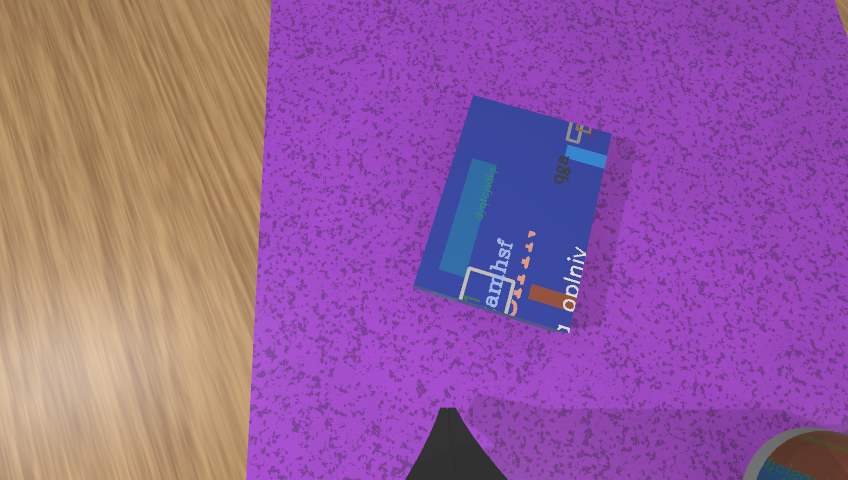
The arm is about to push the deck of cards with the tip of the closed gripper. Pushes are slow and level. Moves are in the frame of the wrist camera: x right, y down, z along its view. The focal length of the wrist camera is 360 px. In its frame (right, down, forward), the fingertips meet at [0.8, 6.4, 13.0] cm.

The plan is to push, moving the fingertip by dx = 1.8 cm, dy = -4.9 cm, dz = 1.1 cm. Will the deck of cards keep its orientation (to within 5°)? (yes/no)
yes

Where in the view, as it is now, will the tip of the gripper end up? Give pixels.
[491, 278]

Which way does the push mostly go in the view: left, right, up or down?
up

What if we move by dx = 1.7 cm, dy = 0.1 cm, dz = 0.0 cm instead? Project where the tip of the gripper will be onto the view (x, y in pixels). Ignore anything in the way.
[493, 418]

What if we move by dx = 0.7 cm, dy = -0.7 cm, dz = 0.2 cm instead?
[467, 394]
